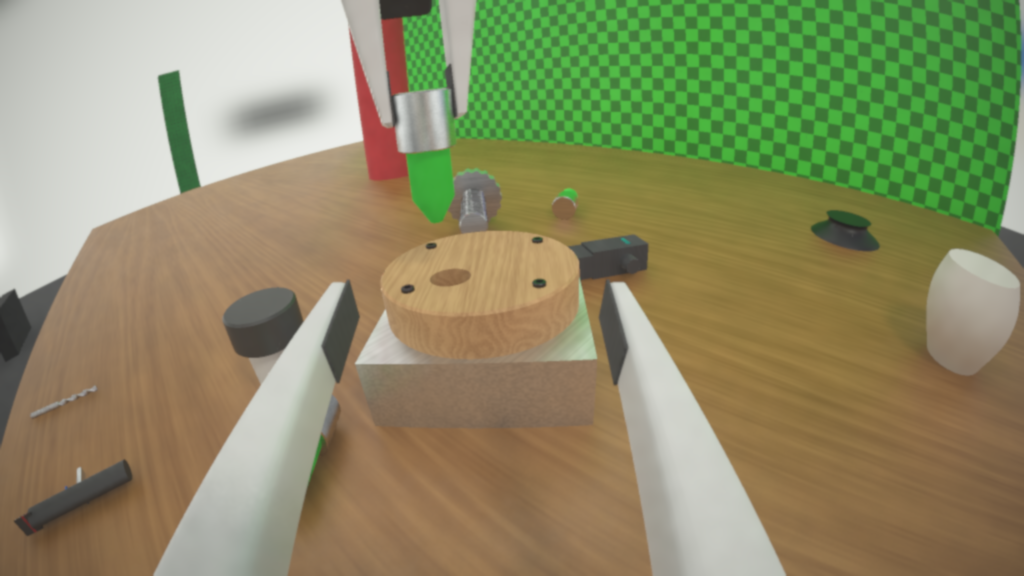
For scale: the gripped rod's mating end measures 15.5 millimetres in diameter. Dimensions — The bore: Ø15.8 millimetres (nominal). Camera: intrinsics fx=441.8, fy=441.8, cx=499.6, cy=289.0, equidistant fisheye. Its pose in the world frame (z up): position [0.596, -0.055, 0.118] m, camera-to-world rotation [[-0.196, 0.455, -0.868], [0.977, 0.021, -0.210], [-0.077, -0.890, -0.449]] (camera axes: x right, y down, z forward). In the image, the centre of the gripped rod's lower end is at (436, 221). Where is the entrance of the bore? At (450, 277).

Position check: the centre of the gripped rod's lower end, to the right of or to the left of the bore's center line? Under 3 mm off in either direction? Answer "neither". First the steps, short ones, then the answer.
Tip at (436, 221), bore at (450, 277)
Gap along the axis ≈ 21.6 mm
Pushed straight in, it lands at (444, 274)
Its miss has a component of 5.8 px to the left
Scale that way ≈ 2.61 px/mm
Offset = 5.8 / 2.61 = 2.2 mm
Answer: neither
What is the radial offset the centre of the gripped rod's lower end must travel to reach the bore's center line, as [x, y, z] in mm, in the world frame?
[2.6, 3.4, 0.0]
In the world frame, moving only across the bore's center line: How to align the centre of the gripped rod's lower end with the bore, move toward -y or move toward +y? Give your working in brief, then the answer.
Move to the right ≈ 2.2 mm, along [-0.36, 0.93, 0.00]
Move further from the camera ≈ -3.6 mm, along [-0.93, -0.36, 0.00]
y: 2.2 × 0.93 + -3.6 × -0.36 = 3.3 mm
Answer: +y
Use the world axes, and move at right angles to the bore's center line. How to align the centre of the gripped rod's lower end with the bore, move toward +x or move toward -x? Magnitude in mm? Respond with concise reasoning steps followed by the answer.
Move to the right ≈ 2.2 mm, along [-0.36, 0.93, 0.00]
Move further from the camera ≈ -3.6 mm, along [-0.93, -0.36, 0.00]
x: 2.2 × -0.36 + -3.6 × -0.93 = 2.6 mm
Answer: 2.6 mm +x
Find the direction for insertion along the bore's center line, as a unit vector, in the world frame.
[0.00, 0.00, -1.00]
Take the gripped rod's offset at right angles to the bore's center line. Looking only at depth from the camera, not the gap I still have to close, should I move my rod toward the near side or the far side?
Toward the near side.
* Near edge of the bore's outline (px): (451, 286)
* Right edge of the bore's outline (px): (470, 274)
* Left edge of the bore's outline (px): (429, 280)
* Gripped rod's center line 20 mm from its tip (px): (429, 168)
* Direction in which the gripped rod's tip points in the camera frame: [0.07, 0.88, 0.46]
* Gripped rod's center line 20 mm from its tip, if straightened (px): (429, 168)
